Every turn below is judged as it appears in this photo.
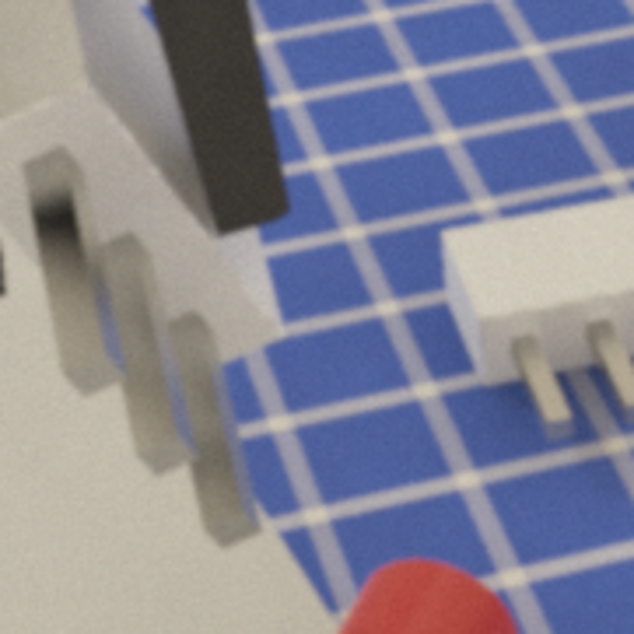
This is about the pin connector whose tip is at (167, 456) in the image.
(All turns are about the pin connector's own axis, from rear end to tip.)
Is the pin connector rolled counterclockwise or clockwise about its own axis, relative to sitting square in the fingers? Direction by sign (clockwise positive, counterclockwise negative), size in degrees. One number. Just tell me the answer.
-14

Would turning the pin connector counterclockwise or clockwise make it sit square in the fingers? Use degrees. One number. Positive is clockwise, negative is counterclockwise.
14
